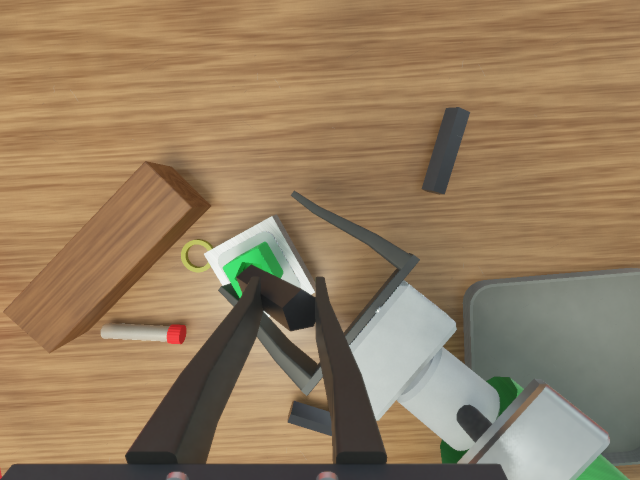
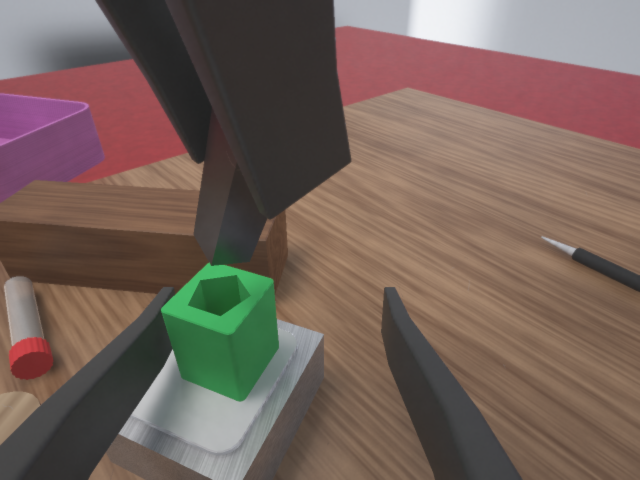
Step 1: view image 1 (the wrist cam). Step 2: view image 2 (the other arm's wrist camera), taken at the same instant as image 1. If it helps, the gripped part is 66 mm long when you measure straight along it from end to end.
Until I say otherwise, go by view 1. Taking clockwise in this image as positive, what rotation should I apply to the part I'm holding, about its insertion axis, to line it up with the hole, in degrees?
-28.7°
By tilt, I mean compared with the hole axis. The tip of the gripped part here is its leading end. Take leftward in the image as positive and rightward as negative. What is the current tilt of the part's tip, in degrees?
30.3°
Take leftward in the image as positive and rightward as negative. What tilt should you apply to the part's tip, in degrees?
-30.3°
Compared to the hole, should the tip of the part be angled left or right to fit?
Right.
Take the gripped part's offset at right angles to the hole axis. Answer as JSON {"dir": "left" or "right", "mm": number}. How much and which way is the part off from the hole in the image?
{"dir": "right", "mm": 5.8}
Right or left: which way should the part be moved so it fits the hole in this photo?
left
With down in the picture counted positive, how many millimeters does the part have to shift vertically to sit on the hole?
3.1 mm
